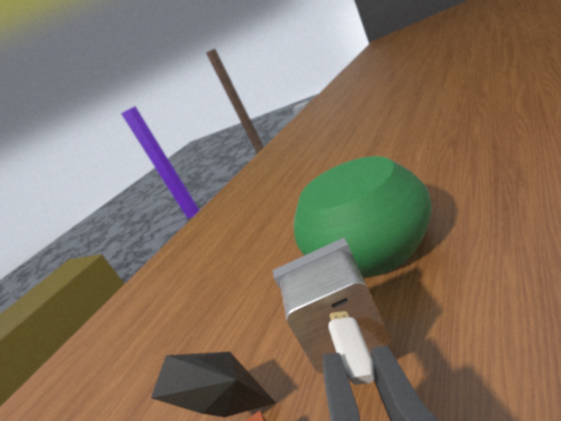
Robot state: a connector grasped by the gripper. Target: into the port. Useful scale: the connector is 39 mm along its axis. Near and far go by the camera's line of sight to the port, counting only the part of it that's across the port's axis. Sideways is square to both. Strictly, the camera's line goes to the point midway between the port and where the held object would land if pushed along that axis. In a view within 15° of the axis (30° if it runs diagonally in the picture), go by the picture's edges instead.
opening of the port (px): (339, 303)
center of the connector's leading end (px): (338, 313)
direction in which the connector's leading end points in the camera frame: [-0.10, -0.38, 0.92]
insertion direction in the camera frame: [-0.10, -0.38, 0.92]
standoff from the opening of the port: 6 mm
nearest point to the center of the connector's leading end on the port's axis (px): (342, 310)
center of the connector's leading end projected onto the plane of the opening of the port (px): (335, 306)
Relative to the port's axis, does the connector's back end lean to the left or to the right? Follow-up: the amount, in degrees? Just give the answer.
0°
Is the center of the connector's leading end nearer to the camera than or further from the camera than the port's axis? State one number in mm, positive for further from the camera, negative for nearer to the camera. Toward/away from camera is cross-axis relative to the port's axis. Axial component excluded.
1
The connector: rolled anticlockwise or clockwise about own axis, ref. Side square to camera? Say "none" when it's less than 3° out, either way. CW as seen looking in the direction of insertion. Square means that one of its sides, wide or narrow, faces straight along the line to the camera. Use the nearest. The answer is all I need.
clockwise
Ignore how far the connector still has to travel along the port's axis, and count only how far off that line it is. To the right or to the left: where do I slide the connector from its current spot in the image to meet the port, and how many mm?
To the right, 2 mm
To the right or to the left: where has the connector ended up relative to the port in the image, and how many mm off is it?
To the left, 2 mm
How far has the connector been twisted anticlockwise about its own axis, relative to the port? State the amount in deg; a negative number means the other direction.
-20
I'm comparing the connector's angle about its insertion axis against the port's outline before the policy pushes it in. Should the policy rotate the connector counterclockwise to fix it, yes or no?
Yes.
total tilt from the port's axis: 0°
